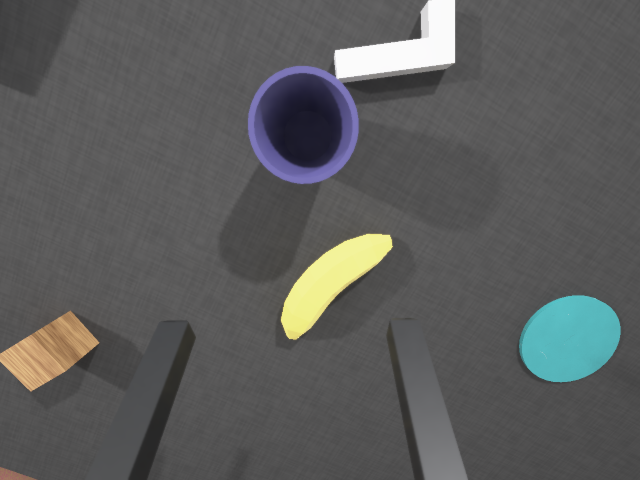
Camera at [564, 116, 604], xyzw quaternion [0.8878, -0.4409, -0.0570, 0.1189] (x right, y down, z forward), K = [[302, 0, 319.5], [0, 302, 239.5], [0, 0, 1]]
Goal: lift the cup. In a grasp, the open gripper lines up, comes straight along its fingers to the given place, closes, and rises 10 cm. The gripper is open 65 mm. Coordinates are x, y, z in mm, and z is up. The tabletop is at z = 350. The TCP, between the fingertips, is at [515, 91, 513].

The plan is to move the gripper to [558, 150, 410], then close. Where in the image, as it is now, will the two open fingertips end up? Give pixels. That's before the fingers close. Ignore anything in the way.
[213, 131] and [320, 130]

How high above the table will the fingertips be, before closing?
60 mm

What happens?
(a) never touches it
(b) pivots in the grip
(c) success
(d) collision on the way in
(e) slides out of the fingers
c

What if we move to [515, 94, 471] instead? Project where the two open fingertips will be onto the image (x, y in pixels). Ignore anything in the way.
[224, 273] and [362, 272]

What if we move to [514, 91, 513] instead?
[191, 328] and [384, 326]

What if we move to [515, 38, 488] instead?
[319, 359] and [464, 357]

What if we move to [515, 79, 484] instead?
[244, 303] and [393, 302]

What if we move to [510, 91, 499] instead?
[201, 315] and [369, 314]

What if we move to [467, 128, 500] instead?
[63, 343] and [228, 341]

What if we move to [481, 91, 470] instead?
[192, 327] and [323, 326]

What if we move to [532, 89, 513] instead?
[225, 291] and [425, 289]
